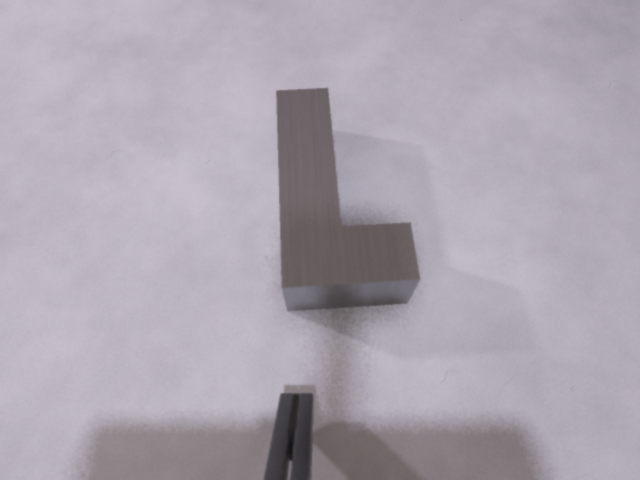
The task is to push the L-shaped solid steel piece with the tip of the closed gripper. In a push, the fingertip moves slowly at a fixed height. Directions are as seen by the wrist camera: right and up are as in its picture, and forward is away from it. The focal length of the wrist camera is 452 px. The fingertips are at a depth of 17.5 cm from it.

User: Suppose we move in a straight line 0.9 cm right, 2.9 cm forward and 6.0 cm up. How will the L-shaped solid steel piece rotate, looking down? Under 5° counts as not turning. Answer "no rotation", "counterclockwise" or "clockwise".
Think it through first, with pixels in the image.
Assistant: The push goes from (296, 407) to (319, 250).
In the image, it goes mostly up.
The center of mass is at (322, 209). Projected to the push's height, it's at (322, 215).
The push's line passes through the center of mass.
Pushing up, through the center of mass, slides it with almost no turn.
Answer: no rotation

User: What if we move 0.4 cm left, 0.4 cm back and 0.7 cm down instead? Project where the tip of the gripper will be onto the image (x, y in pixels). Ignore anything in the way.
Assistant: (286, 428)

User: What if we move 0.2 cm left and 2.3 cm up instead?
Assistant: (291, 346)

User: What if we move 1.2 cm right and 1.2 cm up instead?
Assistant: (326, 374)

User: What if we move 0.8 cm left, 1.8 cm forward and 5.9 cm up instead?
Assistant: (280, 253)

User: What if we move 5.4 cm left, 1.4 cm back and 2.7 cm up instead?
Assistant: (144, 347)
